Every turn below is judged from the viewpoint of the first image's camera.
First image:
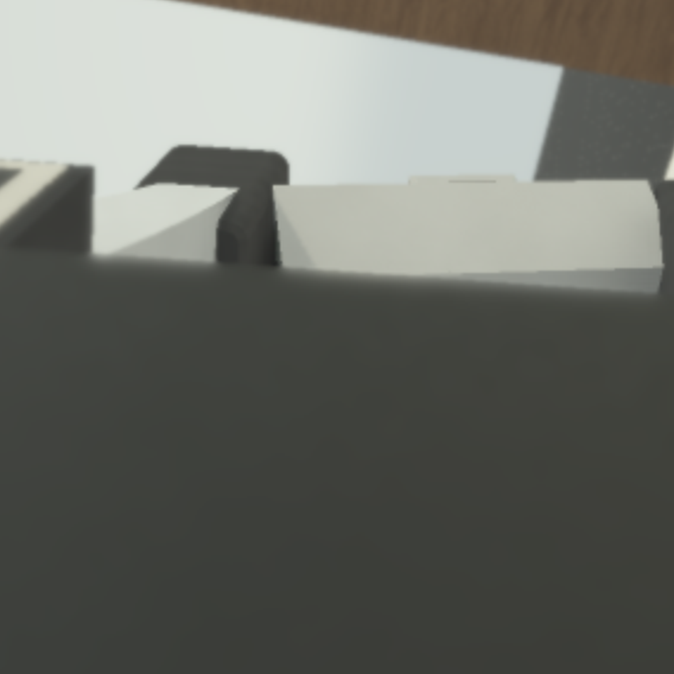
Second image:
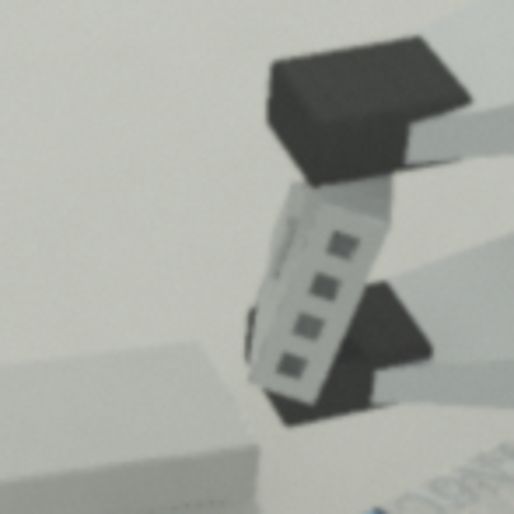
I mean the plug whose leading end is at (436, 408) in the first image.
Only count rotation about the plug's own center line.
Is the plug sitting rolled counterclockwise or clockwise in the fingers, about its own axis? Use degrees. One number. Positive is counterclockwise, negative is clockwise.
14

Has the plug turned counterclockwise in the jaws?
yes
